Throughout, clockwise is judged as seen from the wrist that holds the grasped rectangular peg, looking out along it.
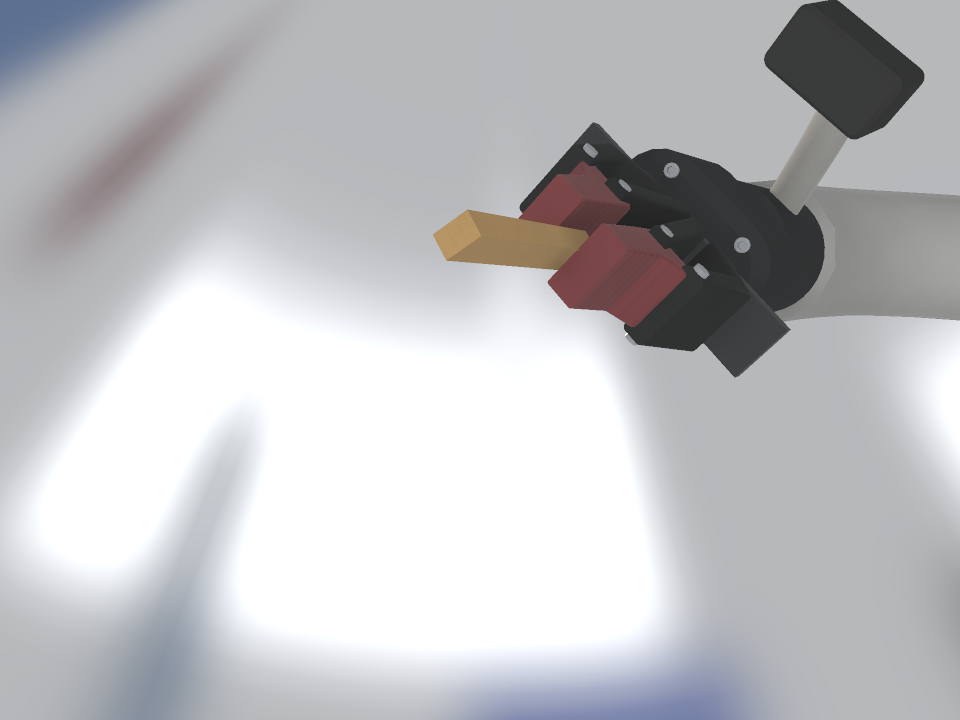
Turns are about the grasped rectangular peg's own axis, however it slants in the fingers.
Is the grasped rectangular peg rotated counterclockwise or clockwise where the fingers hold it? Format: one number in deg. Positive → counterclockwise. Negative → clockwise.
12

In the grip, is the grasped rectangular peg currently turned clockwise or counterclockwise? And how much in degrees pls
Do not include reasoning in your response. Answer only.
Counterclockwise, 12°
